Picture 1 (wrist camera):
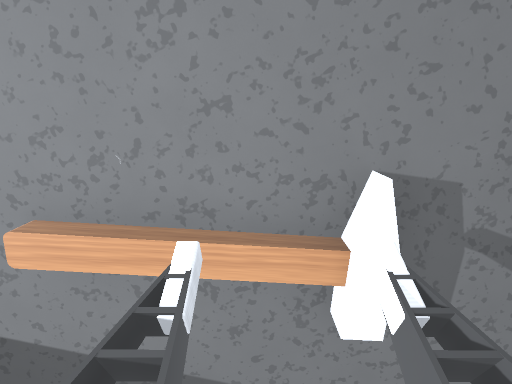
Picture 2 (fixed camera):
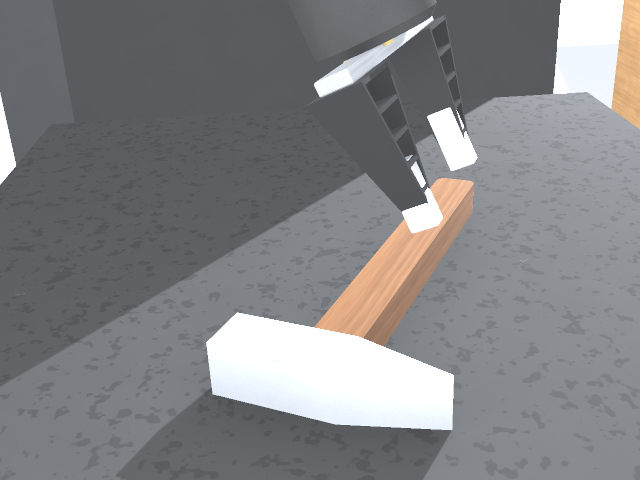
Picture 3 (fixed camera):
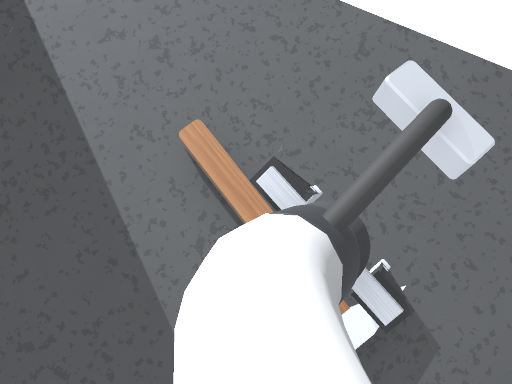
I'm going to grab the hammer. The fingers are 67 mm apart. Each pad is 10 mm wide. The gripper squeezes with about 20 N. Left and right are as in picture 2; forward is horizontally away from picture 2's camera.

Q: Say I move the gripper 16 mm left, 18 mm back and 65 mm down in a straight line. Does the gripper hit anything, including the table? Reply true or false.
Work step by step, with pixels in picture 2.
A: Path of the gripper's tip: [447, 192] to [416, 336]
Height above the table: 80 mm to 15 mm
After 54 mm, a finger hits the hammer at [389, 350].
Answer: true
